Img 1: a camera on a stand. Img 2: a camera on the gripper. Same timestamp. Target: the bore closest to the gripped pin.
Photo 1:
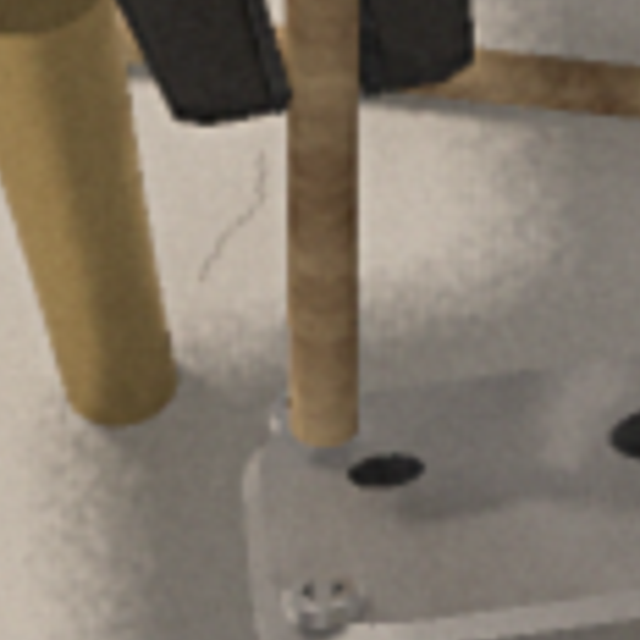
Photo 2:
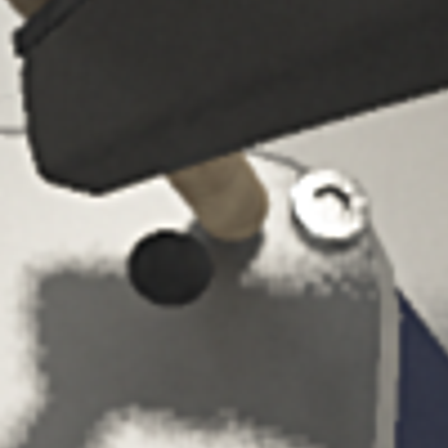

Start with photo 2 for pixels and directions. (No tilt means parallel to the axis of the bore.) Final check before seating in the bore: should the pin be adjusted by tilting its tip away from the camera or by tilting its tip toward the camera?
It should be adjusted by tilting its tip 6.8° toward the camera.

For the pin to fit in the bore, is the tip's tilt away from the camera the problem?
Yes

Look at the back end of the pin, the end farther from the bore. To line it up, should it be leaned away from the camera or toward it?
Away

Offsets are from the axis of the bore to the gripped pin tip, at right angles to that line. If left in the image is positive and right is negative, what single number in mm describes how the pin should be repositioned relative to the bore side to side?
+4 mm

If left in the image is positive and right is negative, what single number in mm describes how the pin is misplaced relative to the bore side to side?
-4 mm

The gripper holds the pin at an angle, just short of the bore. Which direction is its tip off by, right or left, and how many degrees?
Right, 14.8 degrees

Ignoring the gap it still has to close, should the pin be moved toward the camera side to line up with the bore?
Yes

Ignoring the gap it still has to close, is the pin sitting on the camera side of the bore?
No
